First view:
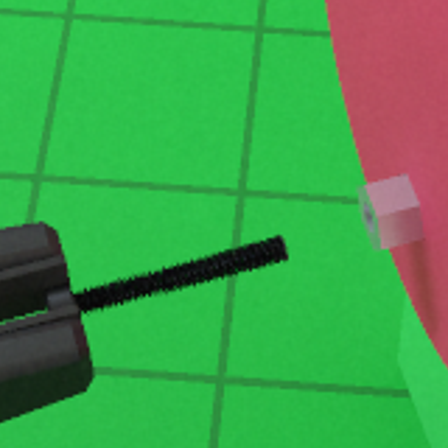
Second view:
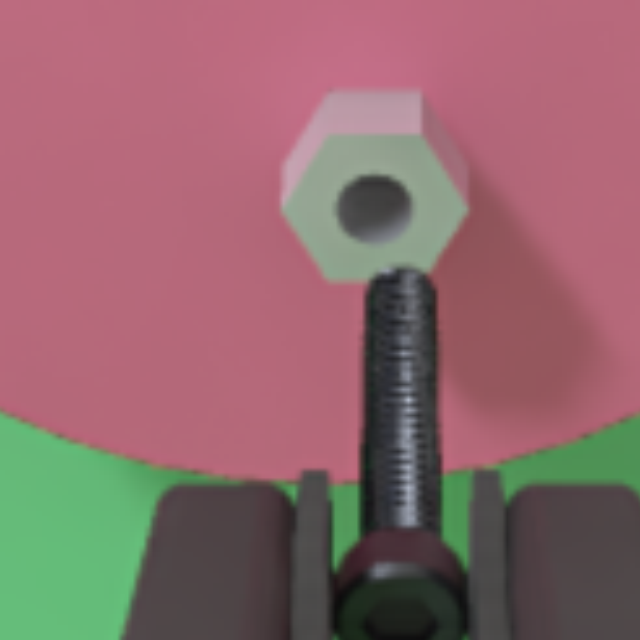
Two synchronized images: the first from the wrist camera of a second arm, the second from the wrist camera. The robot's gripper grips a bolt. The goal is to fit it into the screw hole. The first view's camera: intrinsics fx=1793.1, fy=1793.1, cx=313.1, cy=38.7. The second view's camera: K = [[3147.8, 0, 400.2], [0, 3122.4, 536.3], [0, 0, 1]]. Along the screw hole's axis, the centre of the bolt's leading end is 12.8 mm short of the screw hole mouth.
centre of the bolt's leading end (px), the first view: (284, 247)
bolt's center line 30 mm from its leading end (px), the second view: (400, 589)
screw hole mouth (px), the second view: (374, 209)
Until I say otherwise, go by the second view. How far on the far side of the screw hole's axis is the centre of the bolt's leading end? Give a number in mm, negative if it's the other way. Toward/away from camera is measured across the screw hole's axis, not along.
-1
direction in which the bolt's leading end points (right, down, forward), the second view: [0.00, -0.51, 0.86]
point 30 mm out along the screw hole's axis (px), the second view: (370, 466)
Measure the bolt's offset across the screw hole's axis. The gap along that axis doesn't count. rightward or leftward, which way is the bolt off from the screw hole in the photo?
rightward
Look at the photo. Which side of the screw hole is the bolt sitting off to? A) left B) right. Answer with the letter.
B
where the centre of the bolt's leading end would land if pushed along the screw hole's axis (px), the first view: (372, 223)
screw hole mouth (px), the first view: (369, 218)
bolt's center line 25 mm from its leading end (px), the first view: (106, 295)
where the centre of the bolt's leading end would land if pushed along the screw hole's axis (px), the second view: (400, 196)
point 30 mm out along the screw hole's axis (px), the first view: (160, 274)
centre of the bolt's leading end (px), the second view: (400, 295)
